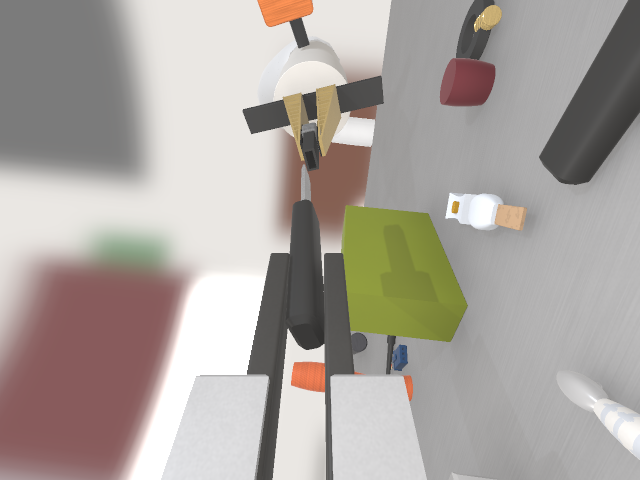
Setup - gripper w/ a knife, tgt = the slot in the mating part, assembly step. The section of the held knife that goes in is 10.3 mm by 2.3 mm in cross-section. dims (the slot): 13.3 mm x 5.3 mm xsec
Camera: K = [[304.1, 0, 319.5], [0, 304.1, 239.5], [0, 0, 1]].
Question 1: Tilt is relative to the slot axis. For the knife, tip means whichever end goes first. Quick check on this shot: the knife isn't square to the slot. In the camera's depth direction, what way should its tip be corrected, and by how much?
Toward the camera, 4°
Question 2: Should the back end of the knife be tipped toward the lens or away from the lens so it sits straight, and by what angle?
Away from the lens, 4°
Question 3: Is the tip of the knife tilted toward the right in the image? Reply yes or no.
no
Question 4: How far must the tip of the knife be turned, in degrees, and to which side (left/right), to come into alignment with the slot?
2 degrees, right
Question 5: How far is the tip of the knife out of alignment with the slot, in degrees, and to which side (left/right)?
2 degrees, left
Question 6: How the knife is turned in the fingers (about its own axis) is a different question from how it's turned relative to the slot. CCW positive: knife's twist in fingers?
+16°
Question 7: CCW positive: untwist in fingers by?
-16°
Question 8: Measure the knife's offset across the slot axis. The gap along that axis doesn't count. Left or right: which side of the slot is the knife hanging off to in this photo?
left
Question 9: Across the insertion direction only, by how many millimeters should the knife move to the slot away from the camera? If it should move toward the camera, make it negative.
+8.6 mm
